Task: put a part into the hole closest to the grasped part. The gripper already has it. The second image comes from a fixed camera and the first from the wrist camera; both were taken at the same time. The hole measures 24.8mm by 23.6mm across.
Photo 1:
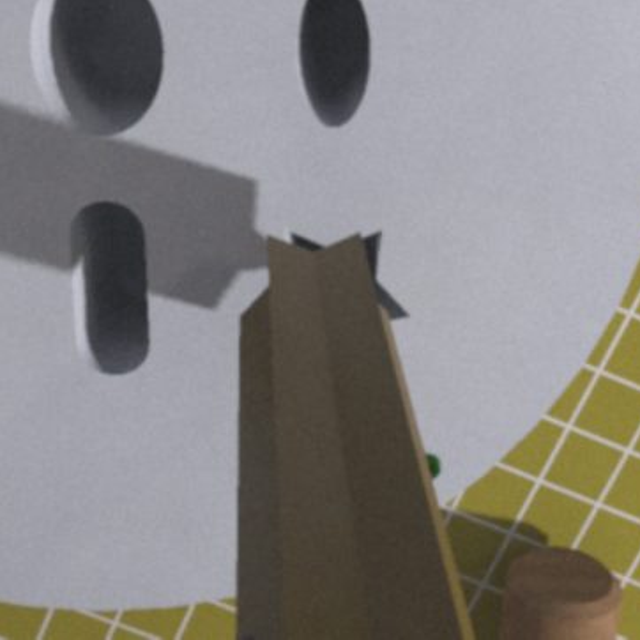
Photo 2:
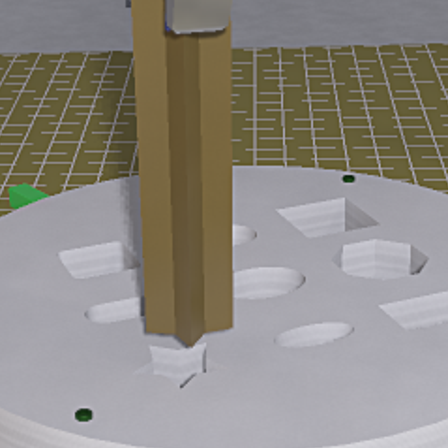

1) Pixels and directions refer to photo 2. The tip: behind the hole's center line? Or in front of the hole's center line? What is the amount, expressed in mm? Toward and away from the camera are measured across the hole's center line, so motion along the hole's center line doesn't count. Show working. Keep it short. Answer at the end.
Photo 2: tip at (189, 322), hole at (179, 363)
Photo 1: tip at (313, 292), hole at (333, 292)
Let g be the gap along the axis, d the offset away from photo 2's camera, and s the offset to the right in photo 2
s ≈ 2.9 mm
In photo 2 it looks 10.4 mm out along the axis: 0.88 g + 0.48 d = 10.4
In photo 1 it looks -2.9 mm across the axis (right is positive): -0.97 d + 0.25 s = -2.9
Solving: g = 9.8 mm, d = 3.7 mm
Answer: 3.7 mm behind

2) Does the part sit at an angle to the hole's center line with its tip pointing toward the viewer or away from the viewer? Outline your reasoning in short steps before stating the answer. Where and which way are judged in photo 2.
If it were straight, the part would be seen about 63° from end-on
It's seen about 57° from end-on
Its back end leans 63 - 57 = 6° toward the viewer, so its tip points away from the viewer
Answer: Away

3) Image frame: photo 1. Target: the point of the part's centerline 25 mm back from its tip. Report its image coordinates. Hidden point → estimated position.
(324, 369)

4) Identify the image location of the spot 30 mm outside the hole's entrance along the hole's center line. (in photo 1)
(325, 376)

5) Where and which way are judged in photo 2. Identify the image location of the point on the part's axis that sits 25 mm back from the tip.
(186, 238)

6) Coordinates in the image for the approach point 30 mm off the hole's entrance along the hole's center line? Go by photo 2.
(175, 257)

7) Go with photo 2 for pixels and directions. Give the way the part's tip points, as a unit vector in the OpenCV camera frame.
[0.04, 0.86, 0.51]

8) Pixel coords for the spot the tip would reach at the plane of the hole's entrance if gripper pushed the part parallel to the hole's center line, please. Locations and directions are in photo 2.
(190, 355)

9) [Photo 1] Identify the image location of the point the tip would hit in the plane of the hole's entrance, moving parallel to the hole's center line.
(316, 268)

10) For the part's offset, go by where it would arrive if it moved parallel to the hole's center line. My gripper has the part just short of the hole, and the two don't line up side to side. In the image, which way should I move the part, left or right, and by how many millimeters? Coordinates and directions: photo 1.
Right, 3.0 mm

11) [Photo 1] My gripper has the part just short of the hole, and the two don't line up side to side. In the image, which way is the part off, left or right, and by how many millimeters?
Left, 3.0 mm
